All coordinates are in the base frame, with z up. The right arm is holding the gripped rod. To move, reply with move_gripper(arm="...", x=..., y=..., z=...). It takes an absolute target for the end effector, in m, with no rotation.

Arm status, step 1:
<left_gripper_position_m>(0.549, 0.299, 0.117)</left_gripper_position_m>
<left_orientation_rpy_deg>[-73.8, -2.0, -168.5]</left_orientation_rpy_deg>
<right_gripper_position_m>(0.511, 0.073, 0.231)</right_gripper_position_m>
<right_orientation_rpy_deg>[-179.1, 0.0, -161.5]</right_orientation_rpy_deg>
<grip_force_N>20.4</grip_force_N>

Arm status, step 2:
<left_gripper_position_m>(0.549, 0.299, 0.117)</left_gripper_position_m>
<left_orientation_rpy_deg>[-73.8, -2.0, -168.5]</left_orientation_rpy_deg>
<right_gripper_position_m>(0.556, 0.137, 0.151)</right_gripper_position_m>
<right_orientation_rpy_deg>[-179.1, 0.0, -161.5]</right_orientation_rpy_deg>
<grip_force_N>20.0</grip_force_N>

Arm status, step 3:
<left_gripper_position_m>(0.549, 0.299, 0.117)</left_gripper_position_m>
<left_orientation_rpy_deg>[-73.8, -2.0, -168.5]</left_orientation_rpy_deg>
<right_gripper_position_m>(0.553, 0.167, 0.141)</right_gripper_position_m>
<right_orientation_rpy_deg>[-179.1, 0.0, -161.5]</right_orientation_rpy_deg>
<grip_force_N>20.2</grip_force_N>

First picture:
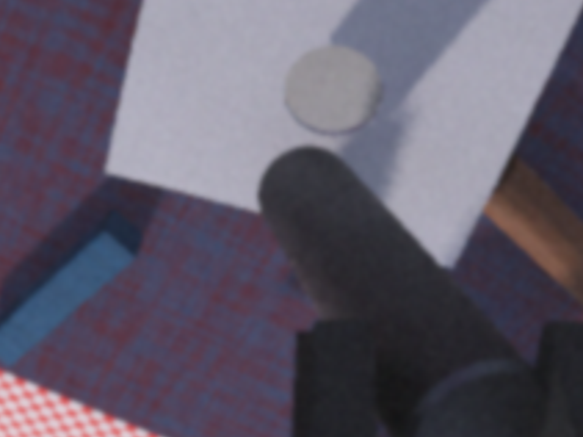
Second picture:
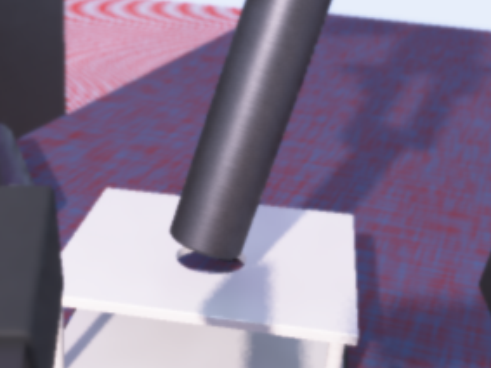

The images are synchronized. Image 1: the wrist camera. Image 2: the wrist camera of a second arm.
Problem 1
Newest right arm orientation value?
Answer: [-179.1, 0.0, -161.5]
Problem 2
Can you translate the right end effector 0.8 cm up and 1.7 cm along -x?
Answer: move_gripper(arm="right", x=0.536, y=0.167, z=0.149)
